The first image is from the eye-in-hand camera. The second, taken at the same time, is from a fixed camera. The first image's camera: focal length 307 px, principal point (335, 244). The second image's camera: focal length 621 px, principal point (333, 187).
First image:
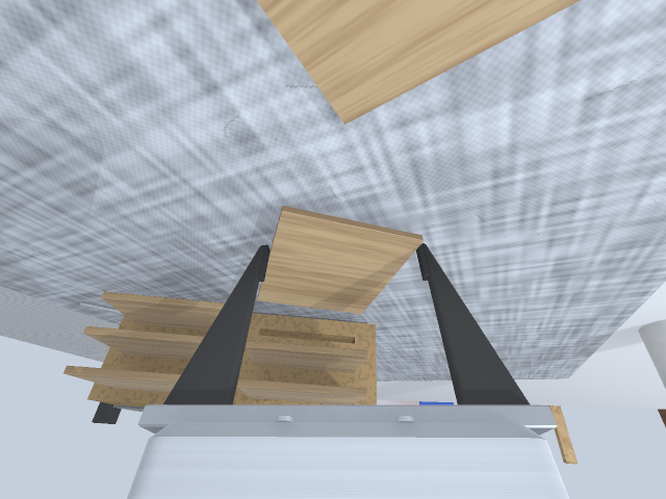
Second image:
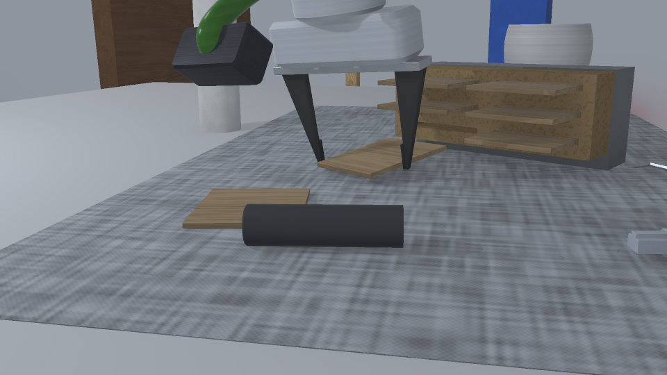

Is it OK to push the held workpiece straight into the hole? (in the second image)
No. Swing the held workpiece's back end 5° toward the top of the picture and 13° toward the viewer, pivoting on its leading end. Turn it 3° clockwise, as seen from its back end. Move the held workpiece 9 mm toward the top of the picture and 3 mm toward the viewer. Then push it straight in.
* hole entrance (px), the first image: (307, 336)
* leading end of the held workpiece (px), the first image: (311, 305)
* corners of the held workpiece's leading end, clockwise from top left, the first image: (257, 295), (361, 309), (361, 314), (257, 300)
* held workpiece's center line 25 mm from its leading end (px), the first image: (323, 284)
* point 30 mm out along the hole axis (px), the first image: (309, 322)
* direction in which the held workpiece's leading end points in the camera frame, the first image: [-0.32, 0.61, 0.72]
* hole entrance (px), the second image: (441, 127)
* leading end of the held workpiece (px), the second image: (416, 143)
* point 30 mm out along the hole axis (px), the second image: (421, 131)
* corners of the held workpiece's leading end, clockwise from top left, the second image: (389, 137), (446, 145), (446, 149), (389, 141)
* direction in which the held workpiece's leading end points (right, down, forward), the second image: [0.80, -0.30, 0.53]
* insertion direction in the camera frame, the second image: [0.67, -0.19, 0.71]
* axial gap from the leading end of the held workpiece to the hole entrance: 37 mm
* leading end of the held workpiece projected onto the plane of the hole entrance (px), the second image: (441, 137)
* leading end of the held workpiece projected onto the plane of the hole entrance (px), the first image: (309, 323)
